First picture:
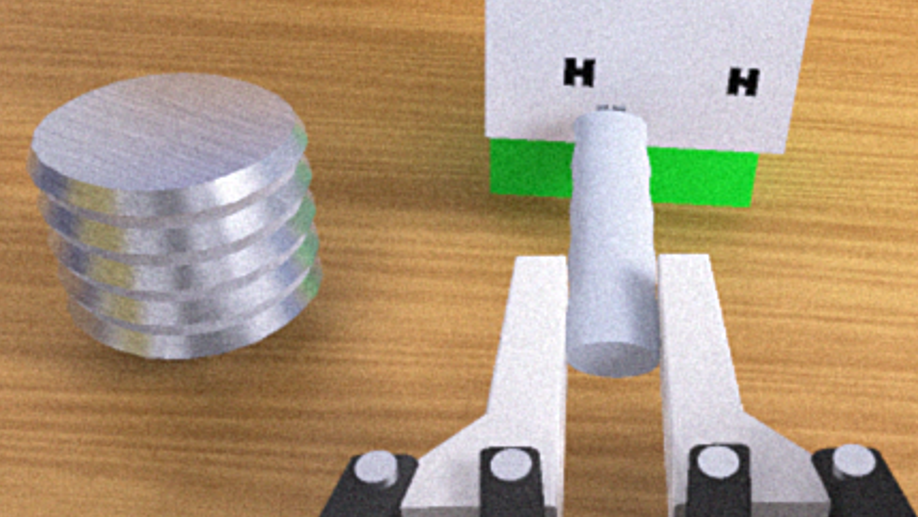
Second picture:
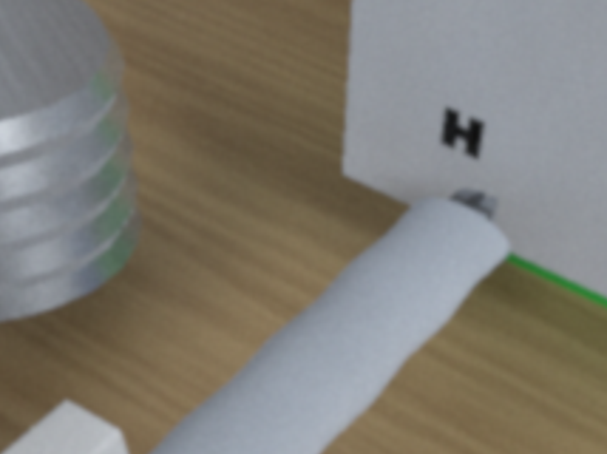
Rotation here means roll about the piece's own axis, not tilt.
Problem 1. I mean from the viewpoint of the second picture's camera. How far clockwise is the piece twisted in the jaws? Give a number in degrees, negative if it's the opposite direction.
5
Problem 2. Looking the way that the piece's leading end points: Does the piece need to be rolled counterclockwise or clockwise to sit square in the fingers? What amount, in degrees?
Counterclockwise, 5°
